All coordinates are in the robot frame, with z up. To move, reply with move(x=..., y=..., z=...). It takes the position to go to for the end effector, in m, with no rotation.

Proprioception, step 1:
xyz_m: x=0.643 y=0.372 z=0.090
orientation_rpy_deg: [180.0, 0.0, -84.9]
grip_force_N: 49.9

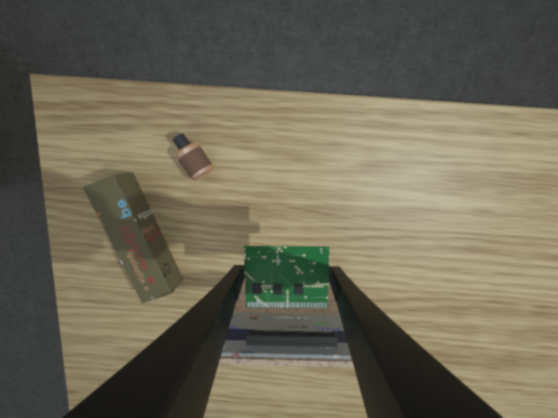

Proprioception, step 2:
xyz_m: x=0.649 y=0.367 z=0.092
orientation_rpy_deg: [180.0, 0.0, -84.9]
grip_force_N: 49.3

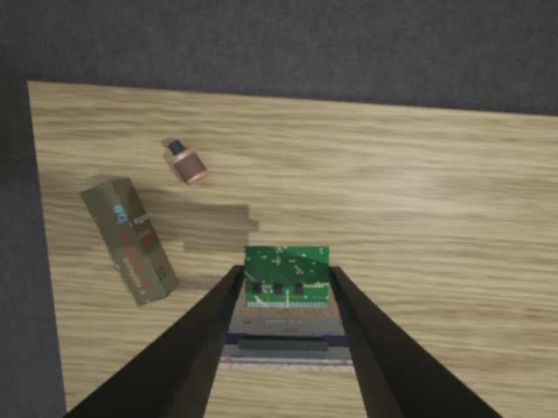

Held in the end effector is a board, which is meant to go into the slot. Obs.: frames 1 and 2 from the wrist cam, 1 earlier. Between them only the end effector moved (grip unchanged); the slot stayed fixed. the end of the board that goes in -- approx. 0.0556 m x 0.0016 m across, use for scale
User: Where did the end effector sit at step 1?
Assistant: x=0.643 y=0.372 z=0.090
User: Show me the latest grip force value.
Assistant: 49.3 N
